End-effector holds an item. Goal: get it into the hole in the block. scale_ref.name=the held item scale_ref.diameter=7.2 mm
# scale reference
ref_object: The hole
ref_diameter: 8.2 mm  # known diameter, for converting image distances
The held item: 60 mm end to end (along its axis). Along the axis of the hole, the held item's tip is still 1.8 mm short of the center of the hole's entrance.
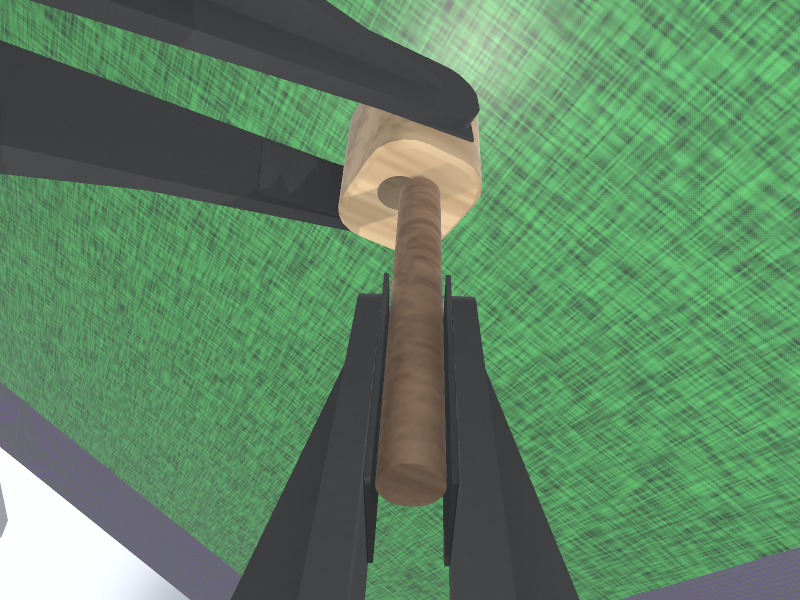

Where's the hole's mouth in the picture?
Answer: (400, 193)

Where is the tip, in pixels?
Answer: (420, 196)

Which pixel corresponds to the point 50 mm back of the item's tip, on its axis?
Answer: (413, 412)

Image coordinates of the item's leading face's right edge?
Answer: (440, 196)

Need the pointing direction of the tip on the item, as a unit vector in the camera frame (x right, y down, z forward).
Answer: [0.04, -0.62, 0.79]

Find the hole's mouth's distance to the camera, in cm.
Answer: 11.3 cm

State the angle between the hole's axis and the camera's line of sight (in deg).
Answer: 43°

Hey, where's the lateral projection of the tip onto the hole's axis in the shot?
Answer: (399, 200)

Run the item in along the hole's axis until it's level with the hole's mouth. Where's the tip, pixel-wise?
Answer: (420, 189)

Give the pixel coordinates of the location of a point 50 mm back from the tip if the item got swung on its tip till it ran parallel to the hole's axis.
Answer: (412, 469)

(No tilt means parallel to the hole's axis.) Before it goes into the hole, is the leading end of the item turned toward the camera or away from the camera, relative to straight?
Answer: away

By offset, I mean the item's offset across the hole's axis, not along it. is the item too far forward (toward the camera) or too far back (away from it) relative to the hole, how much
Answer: too far forward, 1.2 mm

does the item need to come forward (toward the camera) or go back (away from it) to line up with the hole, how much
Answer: back, 1.2 mm
